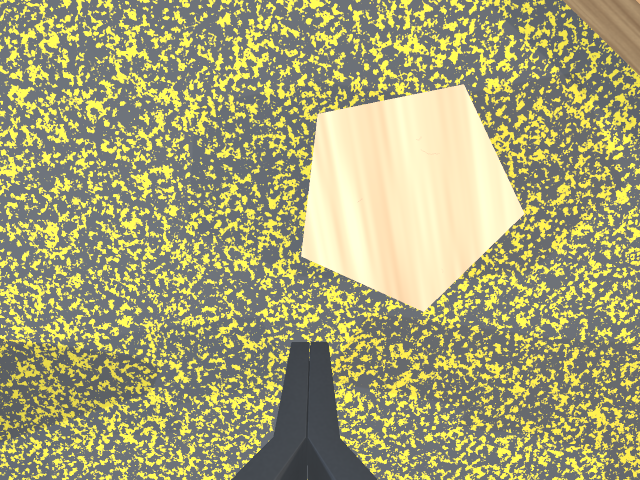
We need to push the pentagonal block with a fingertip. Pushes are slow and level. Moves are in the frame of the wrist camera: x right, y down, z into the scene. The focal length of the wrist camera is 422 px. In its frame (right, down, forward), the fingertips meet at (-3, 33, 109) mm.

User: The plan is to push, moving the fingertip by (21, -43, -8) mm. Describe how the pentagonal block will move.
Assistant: It slides along with almost no turn.

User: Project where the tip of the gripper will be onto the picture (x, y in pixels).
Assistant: (394, 199)

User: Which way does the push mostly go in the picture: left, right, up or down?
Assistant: up
